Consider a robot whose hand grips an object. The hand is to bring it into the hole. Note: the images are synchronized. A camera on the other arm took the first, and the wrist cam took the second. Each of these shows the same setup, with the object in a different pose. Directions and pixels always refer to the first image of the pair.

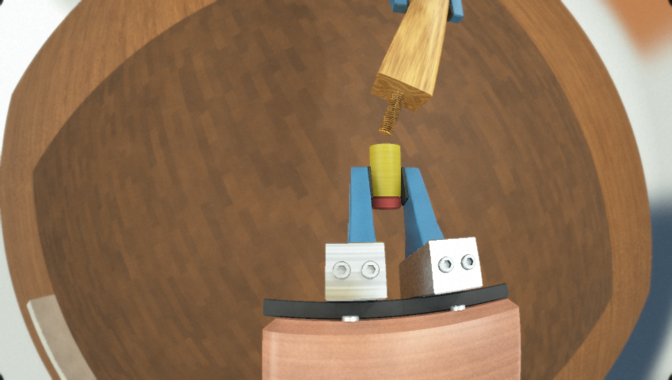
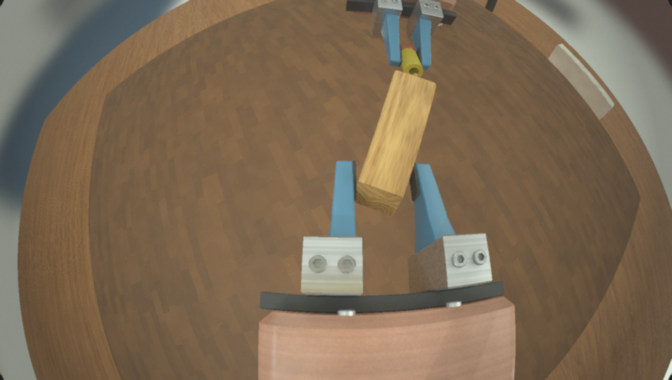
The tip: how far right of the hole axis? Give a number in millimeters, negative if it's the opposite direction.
0.1

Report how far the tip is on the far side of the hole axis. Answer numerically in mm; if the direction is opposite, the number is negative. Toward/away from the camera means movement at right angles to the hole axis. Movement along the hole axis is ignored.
0.0

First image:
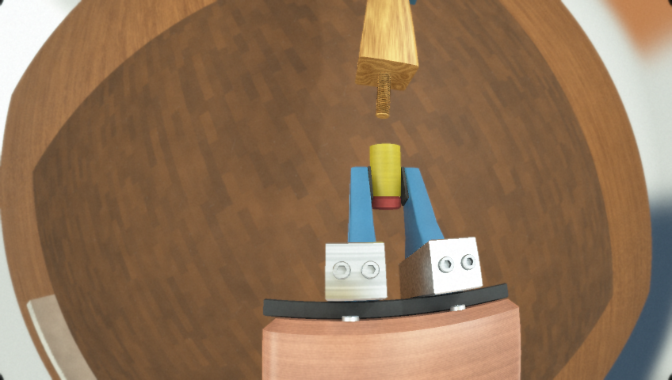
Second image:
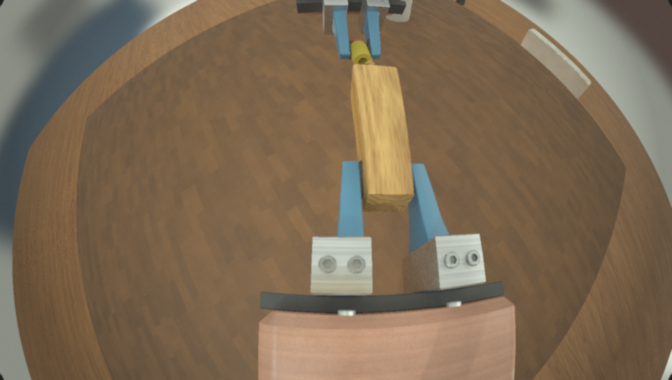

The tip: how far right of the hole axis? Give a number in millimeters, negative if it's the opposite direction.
-0.6

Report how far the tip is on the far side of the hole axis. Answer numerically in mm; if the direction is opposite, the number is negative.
-5.9

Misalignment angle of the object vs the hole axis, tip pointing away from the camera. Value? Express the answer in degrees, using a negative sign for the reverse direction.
-3

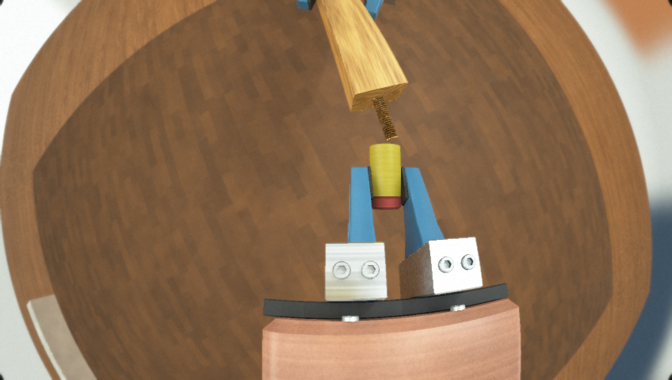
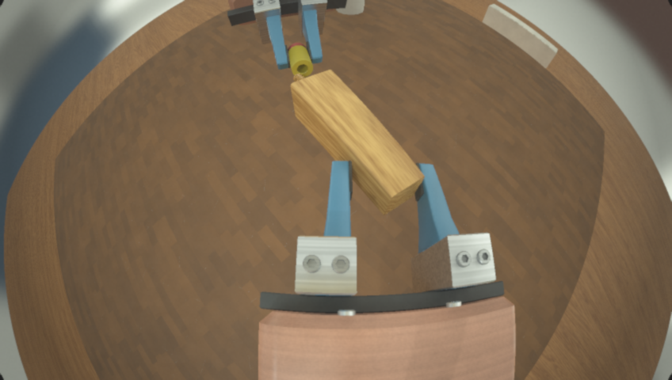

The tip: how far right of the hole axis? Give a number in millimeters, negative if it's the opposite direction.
3.4

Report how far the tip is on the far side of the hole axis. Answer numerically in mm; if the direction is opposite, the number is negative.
3.7

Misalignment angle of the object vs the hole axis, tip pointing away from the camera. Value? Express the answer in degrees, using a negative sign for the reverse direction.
5
